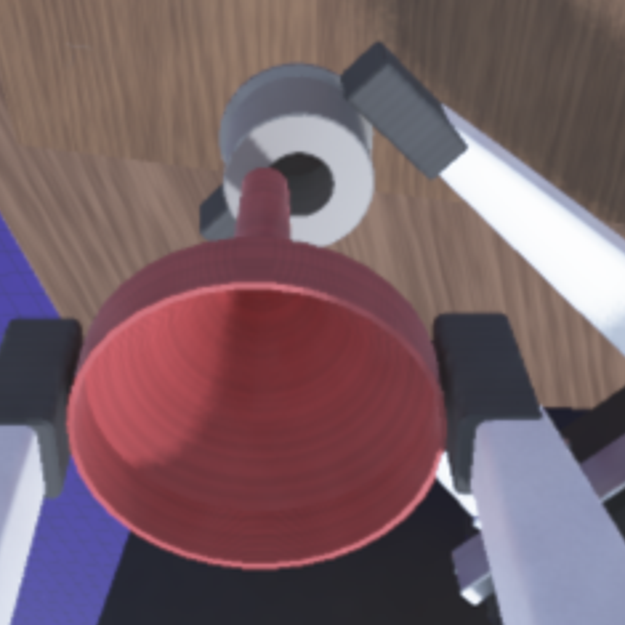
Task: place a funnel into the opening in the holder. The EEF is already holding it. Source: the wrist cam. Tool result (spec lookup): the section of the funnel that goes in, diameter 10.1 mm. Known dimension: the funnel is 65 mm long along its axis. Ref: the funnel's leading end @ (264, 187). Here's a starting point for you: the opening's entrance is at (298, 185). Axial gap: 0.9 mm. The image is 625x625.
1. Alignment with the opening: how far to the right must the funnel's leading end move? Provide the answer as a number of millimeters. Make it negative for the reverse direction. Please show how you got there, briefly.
Leading end at (264, 187), opening at (298, 185)
Gap along the axis ≈ 0.9 mm
Pushed straight in, it lands at (264, 185)
Its miss has a component of 34.2 px to the left
Scale that way ≈ 5.69 px/mm
Offset = 34.2 / 5.69 = 6.0 mm
Final answer: 6.0
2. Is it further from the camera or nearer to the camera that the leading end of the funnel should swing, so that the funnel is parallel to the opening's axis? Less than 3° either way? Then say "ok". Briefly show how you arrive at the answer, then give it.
If it were straight, the funnel would be seen about 25° from end-on
It's seen about 29° from end-on
Its tail end leans 29 - 25 = 4° further from the camera, so its leading end points nearer to the camera
Final answer: Further
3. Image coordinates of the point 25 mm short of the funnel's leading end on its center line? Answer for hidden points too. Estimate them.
(261, 266)
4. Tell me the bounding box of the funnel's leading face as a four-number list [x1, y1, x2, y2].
[241, 167, 287, 207]
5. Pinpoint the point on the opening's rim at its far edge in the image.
(299, 217)
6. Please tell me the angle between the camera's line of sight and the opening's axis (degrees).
25°
